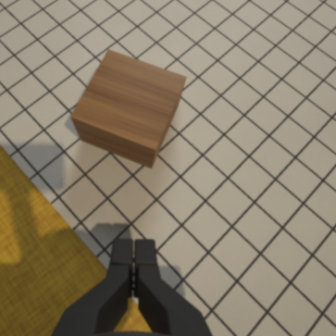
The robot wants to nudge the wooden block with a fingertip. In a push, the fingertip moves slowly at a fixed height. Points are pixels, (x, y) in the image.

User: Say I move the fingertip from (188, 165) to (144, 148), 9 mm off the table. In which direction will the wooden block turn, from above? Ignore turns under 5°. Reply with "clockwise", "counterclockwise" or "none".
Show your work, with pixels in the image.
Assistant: In the image, it goes mostly left.
The center of mass is at (130, 110). Projected to the push's height, it's at (130, 117).
The push's line passes below the center of mass.
Pushing left, below the center of mass, turns it clockwise.
Answer: clockwise
